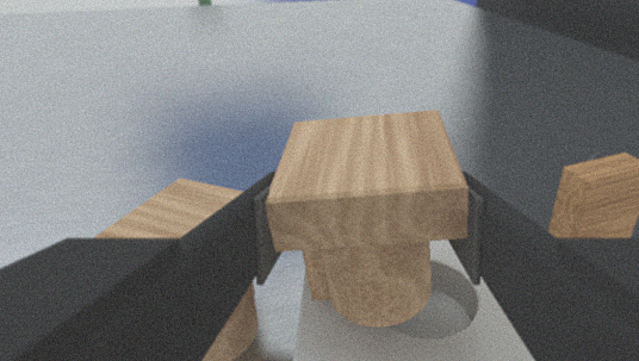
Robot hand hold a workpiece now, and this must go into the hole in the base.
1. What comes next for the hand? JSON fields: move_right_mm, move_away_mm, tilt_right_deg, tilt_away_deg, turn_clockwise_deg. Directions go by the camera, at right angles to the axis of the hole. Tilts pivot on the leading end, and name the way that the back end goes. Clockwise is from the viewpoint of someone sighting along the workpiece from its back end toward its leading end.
{"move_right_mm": 15.5, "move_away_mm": 0.3, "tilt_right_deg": 5, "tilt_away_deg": 0, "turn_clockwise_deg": -2}

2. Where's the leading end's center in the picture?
(380, 286)

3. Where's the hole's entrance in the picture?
(424, 293)

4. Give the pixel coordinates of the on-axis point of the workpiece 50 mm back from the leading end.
(366, 160)

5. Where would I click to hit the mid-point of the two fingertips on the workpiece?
(368, 202)

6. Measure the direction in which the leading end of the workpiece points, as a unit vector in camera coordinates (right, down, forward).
[0.09, 0.88, 0.47]

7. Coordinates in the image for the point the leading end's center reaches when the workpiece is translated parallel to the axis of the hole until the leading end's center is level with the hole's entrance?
(380, 291)

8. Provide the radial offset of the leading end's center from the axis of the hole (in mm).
15.5 mm
